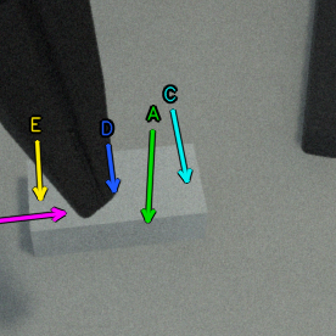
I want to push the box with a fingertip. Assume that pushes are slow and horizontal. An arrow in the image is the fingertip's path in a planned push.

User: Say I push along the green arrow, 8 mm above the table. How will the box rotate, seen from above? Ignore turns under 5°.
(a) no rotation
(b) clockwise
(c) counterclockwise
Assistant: b
